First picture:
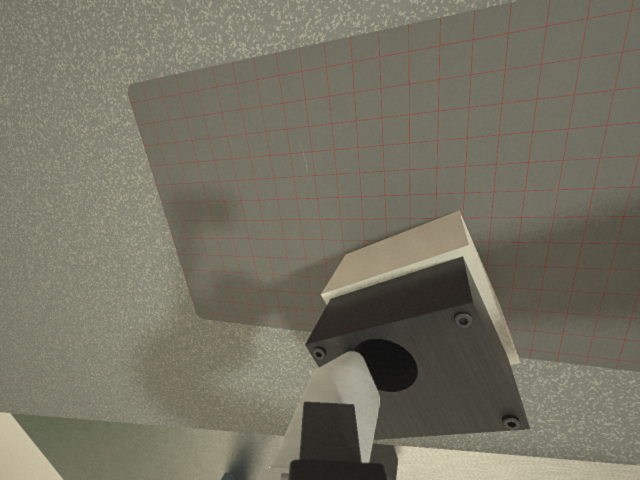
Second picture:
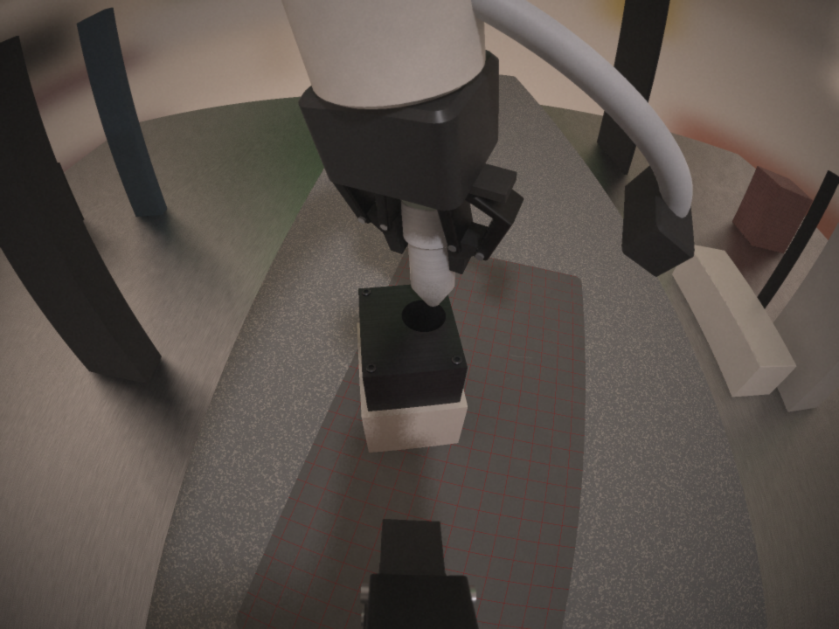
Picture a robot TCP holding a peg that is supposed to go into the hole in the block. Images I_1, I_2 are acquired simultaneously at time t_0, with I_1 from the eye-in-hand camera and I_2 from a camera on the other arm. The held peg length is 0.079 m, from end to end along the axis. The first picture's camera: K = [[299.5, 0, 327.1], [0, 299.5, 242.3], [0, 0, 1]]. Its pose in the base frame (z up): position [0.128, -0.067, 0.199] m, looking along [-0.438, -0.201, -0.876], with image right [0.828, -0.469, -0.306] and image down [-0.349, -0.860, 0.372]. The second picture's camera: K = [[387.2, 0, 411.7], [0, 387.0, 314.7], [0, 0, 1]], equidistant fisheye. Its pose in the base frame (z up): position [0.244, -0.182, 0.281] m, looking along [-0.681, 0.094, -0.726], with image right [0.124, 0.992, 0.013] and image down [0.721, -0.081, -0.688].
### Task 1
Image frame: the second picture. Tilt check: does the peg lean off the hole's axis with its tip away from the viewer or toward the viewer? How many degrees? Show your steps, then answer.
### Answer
If it were straight, the peg would be seen about 46° from end-on
It's seen about 47° from end-on
Its tail end leans 47 - 46 = 1° away from the viewer, so its tip points toward the viewer
Answer: 1° toward
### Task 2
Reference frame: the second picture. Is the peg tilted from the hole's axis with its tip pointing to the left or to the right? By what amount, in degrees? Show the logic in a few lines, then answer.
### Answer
Tip at [433, 301]
50 mm back along its center line: [431, 239]
If it were straight, that would be at [437, 241]
The difference has a component of 5.6 px to the left
At about 1.71 px/mm, that's 5.6 / 1.71 = 3.3 mm
Its tail end leans asin(3.3 / 50) = 4° that way, so its tip points to the right
Answer: 4° right
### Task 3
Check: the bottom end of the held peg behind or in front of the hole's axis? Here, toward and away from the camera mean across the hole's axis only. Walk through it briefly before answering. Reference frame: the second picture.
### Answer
The second picture: tip at [433, 301], hole at [423, 315]
The first picture: tip at [354, 358], hole at [383, 366]
Let g be the gap along the axis, d the offset away from the second picture's camera, and s the offset to the right in the second picture
s ≈ 5.7 mm
In the second picture it looks 9.3 mm out along the axis: 0.69 g + 0.73 d - 0.01 s = 9.3
In the first picture it looks -12.7 mm across the axis (right is positive): -0.92 d - 0.38 s = -12.7
Solving: g = 1.4 mm, d = 11.4 mm
Answer: Behind
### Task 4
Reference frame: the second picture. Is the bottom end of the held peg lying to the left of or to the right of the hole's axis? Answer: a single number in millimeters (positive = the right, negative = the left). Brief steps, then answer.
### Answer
Tip at [433, 301], hole at [423, 315]
Gap along the axis ≈ 1.6 mm
Pushed straight in, it lands at [433, 303]
Its miss has a component of 8.6 px to the right
Scale that way ≈ 1.51 px/mm
Offset = 8.6 / 1.51 = 5.7 mm
Answer: 5.7
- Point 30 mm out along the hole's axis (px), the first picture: [370, 429]
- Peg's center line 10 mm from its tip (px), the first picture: [348, 377]
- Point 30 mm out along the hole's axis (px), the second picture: [425, 280]
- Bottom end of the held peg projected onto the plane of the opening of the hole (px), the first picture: [355, 356]
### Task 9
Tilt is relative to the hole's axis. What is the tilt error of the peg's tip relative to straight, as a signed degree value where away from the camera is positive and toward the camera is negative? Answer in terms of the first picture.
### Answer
-4°
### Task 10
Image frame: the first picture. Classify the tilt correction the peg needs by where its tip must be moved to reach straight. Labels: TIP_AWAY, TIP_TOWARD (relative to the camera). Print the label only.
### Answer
TIP_AWAY
